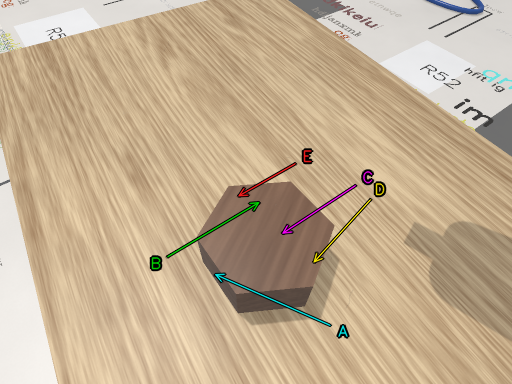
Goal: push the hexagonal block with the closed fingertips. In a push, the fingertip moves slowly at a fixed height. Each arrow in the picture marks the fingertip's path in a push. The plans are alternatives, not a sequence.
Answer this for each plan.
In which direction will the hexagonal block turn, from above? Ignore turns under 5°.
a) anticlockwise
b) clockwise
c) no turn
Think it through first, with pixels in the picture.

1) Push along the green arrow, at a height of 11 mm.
Center of mass: (265, 244)
Path: (167, 256) to (258, 202)
Looking along the push, its line passes 24 mm left of the center of mass.
Pushing on the left turns it clockwise.
Answer: b

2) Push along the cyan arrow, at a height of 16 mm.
Center of mass: (265, 244)
Path: (330, 325) to (215, 274)
Looking along the push, its line passes 25 mm left of the center of mass.
Pushing on the left turns it clockwise.
Answer: b

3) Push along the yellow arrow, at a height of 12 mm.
Center of mass: (265, 244)
Path: (370, 199) to (314, 261)
Looking along the push, its line passes 23 mm left of the center of mass.
Pushing on the left turns it clockwise.
Answer: b
